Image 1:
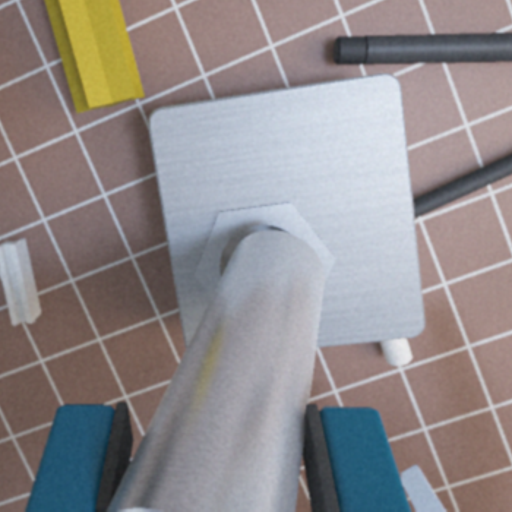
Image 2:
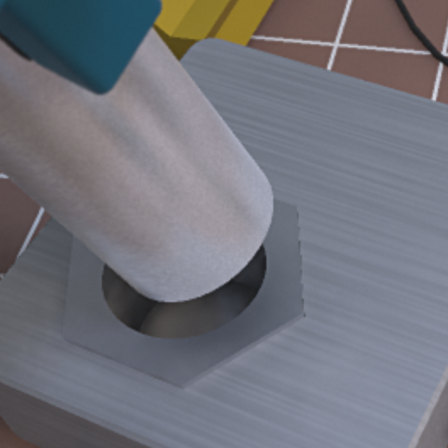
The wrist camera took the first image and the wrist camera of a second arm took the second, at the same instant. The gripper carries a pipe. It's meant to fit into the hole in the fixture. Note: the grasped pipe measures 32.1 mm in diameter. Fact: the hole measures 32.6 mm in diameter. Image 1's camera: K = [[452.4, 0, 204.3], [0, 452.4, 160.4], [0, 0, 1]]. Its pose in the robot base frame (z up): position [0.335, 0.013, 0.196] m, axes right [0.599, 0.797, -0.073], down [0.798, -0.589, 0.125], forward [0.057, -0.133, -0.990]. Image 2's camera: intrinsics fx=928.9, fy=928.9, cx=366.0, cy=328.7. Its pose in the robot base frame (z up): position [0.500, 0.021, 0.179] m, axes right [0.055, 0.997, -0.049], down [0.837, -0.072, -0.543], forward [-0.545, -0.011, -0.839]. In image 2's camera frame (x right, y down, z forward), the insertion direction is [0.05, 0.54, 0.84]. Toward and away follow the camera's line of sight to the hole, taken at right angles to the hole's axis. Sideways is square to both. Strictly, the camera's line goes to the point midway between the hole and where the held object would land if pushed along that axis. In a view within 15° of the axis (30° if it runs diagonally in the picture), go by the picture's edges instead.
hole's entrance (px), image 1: [263, 267]
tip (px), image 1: [276, 272]
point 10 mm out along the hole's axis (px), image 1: [265, 277]
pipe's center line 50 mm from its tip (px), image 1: [242, 384]
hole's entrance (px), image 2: [184, 268]
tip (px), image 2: [195, 226]
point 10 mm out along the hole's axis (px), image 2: [172, 237]
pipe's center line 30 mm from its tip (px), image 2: [99, 122]
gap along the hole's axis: 12.3 mm
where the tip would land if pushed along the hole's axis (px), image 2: [208, 266]
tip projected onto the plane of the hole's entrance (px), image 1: [273, 259]

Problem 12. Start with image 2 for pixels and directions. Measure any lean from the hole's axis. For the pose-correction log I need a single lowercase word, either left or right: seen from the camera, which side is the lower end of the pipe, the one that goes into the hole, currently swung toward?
right

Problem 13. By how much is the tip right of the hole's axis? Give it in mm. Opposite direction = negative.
4.6

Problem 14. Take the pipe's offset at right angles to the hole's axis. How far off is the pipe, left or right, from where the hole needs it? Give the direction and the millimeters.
4.6 mm right

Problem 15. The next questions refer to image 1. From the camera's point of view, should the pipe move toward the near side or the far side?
Toward the far side.

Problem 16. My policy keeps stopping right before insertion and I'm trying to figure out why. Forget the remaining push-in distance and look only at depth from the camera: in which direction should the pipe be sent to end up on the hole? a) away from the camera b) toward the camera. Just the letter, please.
a

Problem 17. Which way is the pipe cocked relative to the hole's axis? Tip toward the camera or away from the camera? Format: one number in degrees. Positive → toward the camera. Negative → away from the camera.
10

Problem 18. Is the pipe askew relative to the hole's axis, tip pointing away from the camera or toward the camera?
toward
